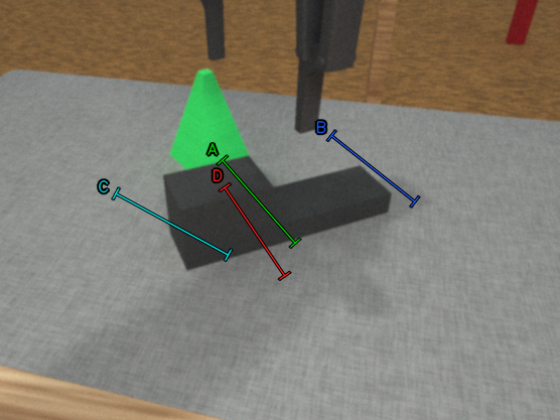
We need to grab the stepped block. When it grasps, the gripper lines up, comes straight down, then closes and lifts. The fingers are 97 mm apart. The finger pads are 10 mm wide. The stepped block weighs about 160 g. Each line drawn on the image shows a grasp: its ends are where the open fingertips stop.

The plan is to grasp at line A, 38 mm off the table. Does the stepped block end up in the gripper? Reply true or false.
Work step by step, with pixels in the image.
Open fingertips: (222, 160) and (295, 243)
Way in: clear.
The fingers overlap it by 11 mm from their tips.
Width at the pads: 39 mm
Once gripped, the pads press on it head-on.
Weight: about 160 g
Center of mass: (256, 208), 7 mm horizontally from the middle of where it's gripped
The pads can hold that.
Answer: true
